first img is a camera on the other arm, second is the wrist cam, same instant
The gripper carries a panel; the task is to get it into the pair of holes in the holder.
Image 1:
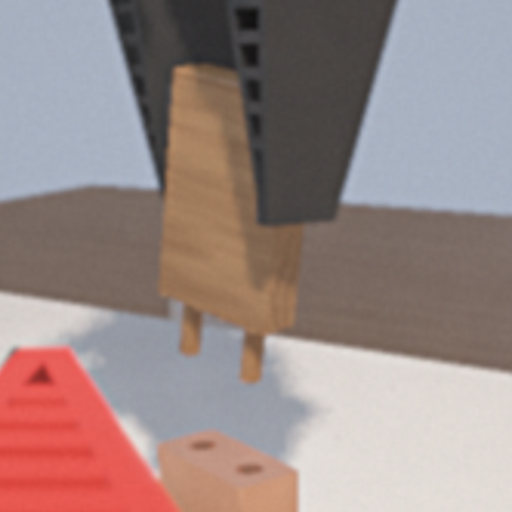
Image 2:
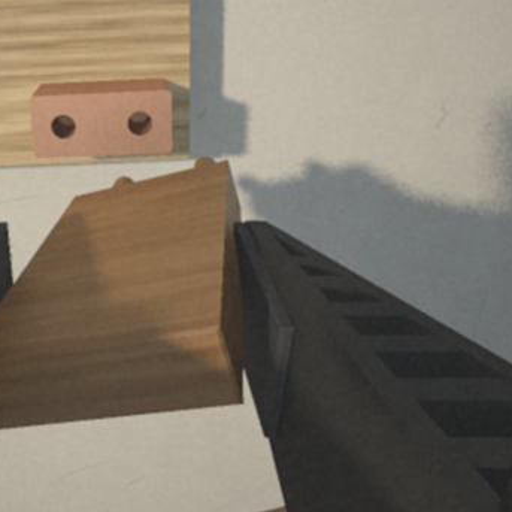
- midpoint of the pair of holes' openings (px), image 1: (225, 456)
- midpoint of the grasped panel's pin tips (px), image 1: (219, 366)
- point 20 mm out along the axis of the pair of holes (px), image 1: (221, 367)
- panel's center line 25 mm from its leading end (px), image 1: (228, 262)
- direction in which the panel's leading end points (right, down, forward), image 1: [-0.10, 0.94, 0.33]
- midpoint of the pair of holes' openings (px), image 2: (101, 125)
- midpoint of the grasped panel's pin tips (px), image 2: (164, 176)
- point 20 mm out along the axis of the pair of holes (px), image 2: (98, 149)
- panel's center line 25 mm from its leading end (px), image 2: (147, 226)
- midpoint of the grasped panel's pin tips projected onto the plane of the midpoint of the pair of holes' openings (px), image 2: (160, 155)
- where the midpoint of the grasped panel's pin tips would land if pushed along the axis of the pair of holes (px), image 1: (221, 431)
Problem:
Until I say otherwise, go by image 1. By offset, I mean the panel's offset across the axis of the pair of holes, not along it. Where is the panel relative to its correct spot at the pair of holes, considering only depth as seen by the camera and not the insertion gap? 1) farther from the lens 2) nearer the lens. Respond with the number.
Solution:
1
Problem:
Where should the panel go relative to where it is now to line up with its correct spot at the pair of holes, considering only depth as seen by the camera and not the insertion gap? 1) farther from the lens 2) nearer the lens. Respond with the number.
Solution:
2
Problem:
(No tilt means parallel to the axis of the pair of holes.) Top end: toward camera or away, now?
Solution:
toward
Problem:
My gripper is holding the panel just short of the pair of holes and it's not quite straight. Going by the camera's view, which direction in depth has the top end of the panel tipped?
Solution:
Toward the camera
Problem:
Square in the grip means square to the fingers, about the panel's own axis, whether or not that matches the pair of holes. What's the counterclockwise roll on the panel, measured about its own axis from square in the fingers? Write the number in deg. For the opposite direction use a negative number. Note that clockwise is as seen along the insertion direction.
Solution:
18
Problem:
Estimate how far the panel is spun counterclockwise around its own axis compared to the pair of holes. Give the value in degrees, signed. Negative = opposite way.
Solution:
16
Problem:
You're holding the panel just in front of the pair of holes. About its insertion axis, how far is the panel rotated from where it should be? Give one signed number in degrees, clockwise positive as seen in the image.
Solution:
-16°
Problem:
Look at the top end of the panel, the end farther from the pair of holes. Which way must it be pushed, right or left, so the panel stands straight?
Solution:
Left
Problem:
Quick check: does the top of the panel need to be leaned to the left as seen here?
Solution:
Yes.
